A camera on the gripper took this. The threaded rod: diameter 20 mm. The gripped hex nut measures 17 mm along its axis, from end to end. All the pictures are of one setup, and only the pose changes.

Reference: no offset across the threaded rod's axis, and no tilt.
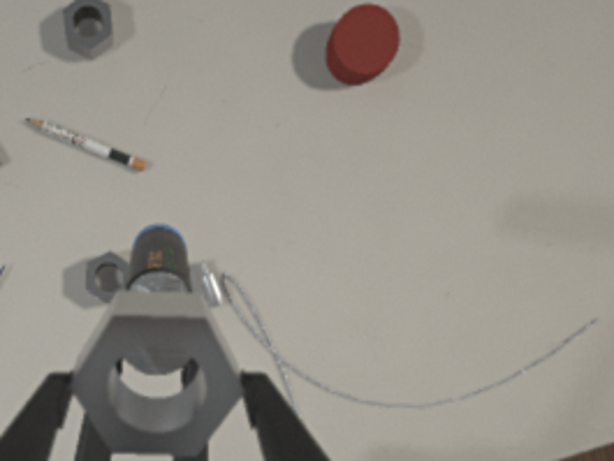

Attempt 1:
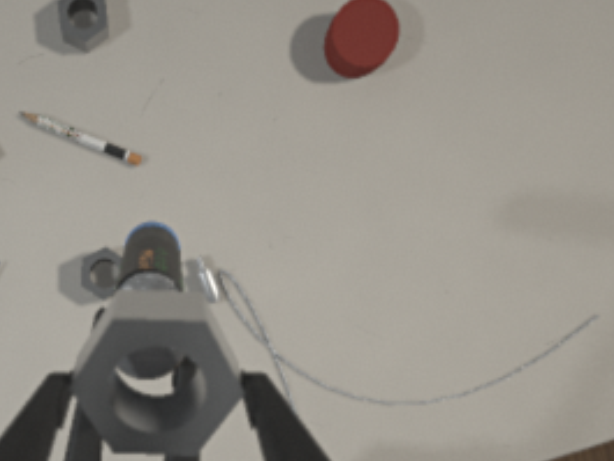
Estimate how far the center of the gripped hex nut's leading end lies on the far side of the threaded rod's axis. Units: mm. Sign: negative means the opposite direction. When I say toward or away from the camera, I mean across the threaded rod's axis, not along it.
0

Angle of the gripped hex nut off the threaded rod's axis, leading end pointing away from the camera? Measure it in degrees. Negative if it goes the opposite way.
-2
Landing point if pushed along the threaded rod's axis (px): (157, 345)

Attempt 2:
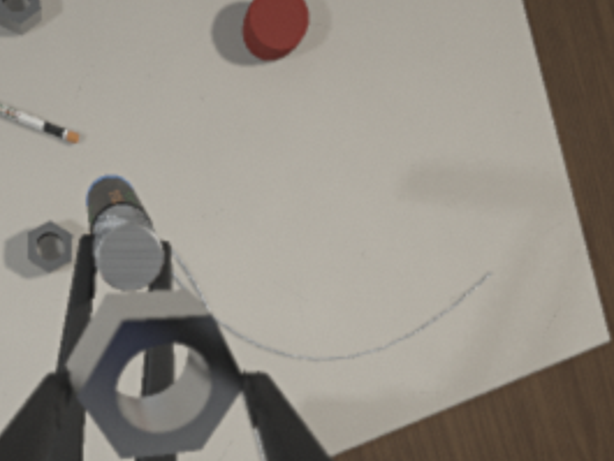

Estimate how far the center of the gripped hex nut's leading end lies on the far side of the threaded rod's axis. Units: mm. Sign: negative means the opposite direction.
12

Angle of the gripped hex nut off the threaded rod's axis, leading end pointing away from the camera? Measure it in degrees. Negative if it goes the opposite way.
-3
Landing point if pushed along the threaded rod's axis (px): (130, 302)

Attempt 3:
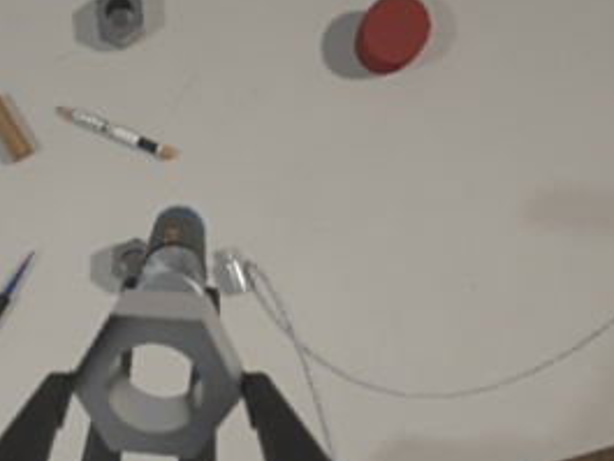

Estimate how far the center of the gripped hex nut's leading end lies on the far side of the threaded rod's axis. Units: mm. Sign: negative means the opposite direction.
4

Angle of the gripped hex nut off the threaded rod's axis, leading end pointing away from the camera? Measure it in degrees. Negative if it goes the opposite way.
-1
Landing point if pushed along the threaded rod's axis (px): (167, 322)
